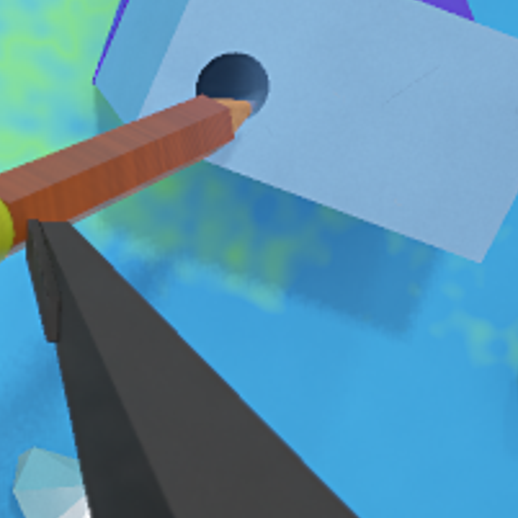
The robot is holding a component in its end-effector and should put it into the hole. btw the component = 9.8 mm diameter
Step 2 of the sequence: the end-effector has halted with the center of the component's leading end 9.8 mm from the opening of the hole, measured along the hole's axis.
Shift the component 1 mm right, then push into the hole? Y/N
No. That move goes the wrong way. Tilt the component's back end 34° right, pivoting on its leading end. Shift the component 1 mm left. Then guide it straight in.
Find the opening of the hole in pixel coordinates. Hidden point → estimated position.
[232, 88]
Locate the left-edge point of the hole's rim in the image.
[195, 87]
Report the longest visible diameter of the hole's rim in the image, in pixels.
75 px
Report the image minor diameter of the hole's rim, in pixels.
70 px
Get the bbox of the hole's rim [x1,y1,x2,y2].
[195, 52, 269, 123]
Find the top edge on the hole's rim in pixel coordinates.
[234, 52]
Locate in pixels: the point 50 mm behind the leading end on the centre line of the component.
[132, 158]
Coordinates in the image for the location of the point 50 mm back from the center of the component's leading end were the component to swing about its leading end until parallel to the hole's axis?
[356, 185]
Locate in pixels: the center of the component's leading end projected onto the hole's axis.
[247, 100]
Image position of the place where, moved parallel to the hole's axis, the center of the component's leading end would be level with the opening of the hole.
[239, 91]
